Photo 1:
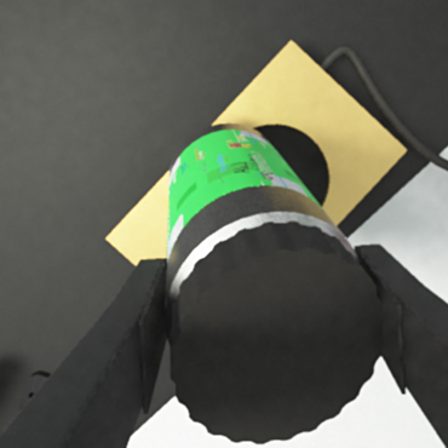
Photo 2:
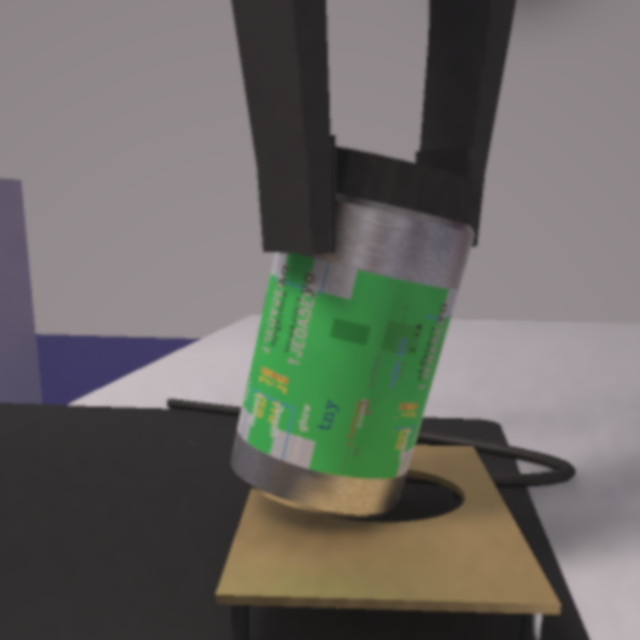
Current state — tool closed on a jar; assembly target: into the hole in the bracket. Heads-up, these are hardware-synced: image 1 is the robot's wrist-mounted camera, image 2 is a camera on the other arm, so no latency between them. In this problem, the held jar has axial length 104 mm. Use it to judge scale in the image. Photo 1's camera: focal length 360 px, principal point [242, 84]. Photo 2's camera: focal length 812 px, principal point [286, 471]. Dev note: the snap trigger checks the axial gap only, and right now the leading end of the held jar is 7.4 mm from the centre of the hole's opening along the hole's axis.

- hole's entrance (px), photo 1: [274, 179]
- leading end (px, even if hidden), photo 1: [225, 175]
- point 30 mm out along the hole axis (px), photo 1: [281, 198]
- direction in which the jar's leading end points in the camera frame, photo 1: [-0.19, -0.17, 0.97]
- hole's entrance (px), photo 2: [377, 491]
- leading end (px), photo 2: [313, 483]
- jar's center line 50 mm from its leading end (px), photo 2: [349, 340]
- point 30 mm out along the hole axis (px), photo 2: [380, 409]
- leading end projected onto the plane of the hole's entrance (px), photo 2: [313, 504]
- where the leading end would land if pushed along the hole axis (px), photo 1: [225, 171]

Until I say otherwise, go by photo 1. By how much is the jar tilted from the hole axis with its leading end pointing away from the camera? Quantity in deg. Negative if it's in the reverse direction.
-10

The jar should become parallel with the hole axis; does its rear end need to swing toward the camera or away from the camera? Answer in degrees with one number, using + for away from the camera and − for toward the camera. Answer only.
-10

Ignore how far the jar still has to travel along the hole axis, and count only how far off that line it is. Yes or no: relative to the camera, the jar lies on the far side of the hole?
No

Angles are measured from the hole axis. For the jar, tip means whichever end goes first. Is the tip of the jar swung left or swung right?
It's swung left.

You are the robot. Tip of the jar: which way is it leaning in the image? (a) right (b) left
b
